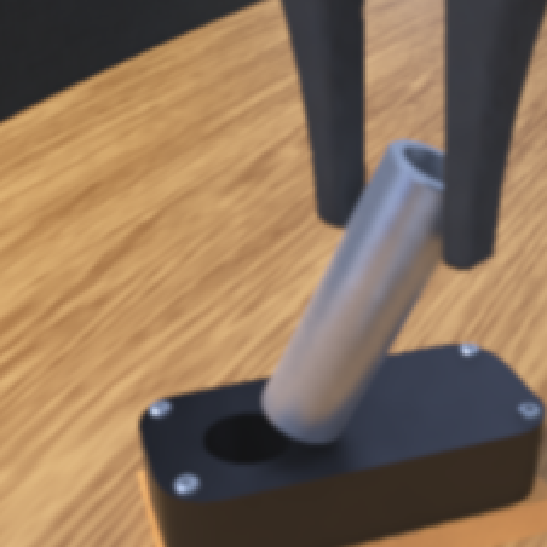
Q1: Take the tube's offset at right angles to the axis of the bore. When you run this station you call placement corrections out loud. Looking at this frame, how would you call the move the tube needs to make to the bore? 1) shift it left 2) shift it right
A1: 1
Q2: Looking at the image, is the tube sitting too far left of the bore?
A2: No
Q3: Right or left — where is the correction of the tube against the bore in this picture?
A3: Left
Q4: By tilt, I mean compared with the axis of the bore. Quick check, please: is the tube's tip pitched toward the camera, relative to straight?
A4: No
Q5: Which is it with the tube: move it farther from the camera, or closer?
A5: Move it closer to the camera, 2 mm.
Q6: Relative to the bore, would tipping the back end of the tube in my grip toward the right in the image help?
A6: No
